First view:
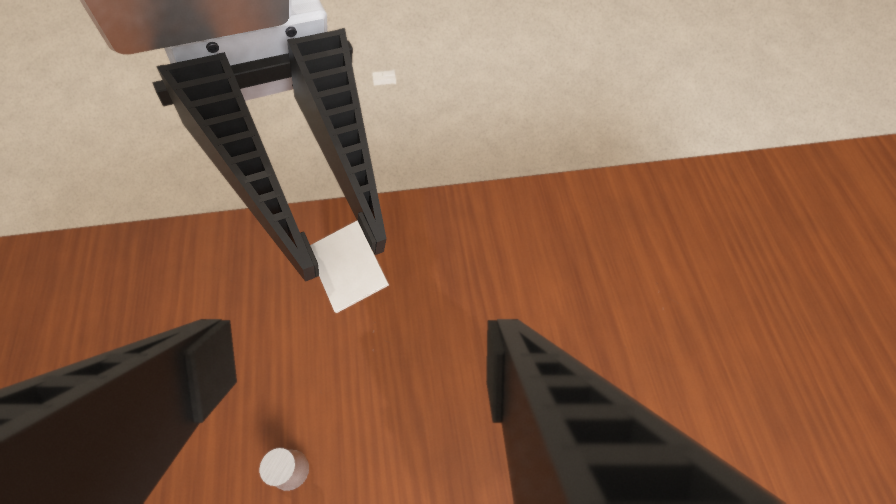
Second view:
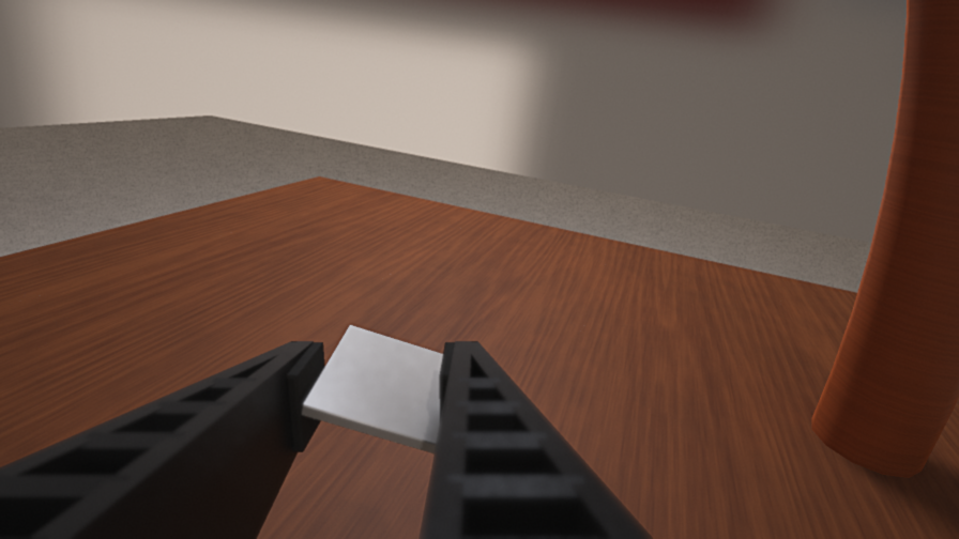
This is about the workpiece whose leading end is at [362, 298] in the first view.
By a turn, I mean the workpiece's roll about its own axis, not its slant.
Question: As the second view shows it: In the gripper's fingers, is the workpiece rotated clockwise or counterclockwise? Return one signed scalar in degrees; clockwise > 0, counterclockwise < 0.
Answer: 19
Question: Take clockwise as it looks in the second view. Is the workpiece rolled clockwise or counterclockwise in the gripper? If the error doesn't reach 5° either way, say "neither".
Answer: clockwise
